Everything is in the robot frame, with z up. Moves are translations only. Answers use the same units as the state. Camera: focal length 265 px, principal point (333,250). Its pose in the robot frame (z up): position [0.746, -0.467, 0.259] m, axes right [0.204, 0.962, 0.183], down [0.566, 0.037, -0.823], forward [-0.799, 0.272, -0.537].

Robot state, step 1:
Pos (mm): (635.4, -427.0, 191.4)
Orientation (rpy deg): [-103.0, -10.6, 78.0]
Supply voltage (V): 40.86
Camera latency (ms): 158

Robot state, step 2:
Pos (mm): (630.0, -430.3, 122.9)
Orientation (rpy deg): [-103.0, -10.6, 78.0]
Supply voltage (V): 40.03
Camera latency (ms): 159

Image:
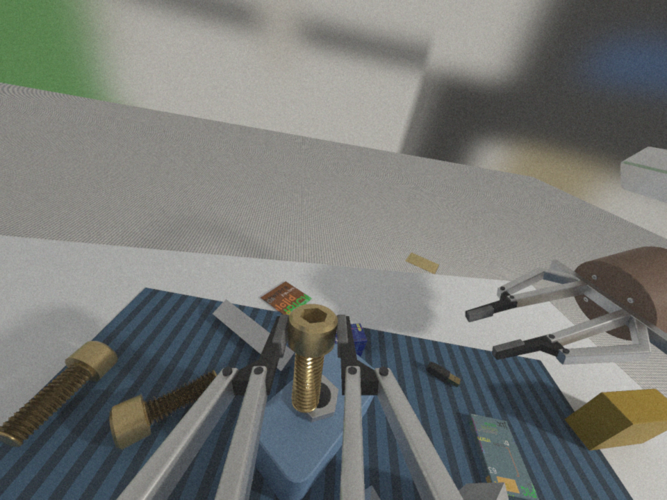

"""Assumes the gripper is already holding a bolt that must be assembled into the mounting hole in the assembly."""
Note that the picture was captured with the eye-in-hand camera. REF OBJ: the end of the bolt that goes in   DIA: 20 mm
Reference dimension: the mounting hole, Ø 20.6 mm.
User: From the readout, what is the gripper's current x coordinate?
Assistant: 630.0
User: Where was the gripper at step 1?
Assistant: (635.4, -427.0, 191.4)
